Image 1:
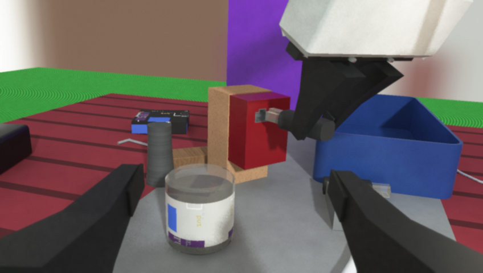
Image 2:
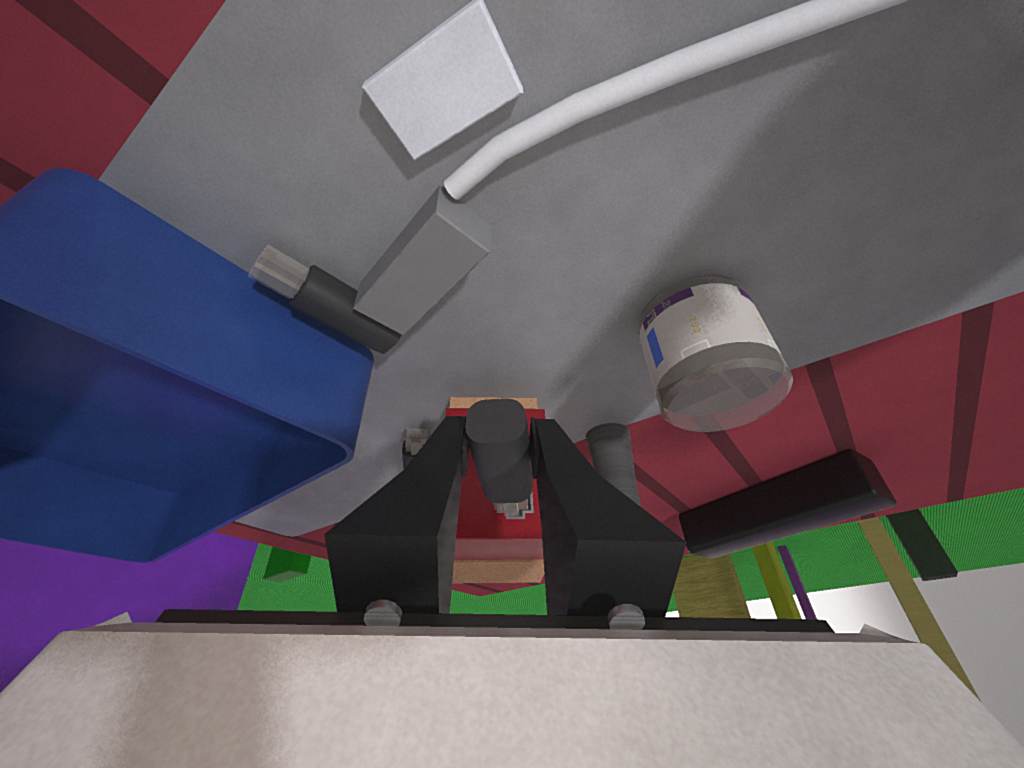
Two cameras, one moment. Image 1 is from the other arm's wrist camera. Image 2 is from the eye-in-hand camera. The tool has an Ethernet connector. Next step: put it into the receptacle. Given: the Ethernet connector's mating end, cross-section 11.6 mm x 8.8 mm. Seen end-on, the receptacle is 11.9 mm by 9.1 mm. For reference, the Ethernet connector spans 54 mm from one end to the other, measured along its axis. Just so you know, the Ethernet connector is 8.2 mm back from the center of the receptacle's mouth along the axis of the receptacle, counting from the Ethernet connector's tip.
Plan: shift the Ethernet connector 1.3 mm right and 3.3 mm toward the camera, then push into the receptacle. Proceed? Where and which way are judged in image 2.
Not yet. That move goes the wrong way. Tilt the Ethernet connector's rear end 8° right, pivoting on its tip. Move the Ethernet connector 1.3 mm right and 3.3 mm away from the camera. Then slide it straight in.
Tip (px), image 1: (270, 114)
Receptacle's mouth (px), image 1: (262, 116)
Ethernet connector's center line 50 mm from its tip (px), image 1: (323, 129)
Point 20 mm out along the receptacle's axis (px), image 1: (278, 122)
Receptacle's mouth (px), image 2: (514, 501)
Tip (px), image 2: (511, 501)
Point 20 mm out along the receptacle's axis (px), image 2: (518, 478)
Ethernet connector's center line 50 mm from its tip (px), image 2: (497, 427)
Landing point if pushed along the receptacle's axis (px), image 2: (510, 509)
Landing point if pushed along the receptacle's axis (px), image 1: (264, 112)
